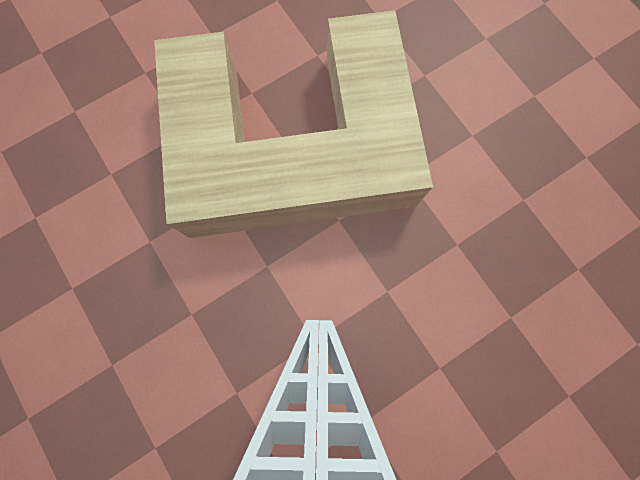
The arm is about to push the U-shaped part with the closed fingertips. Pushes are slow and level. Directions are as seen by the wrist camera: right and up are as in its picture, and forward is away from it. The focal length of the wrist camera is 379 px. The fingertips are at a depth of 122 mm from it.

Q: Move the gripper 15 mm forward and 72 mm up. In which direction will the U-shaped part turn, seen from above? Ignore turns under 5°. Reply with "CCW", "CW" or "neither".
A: CCW
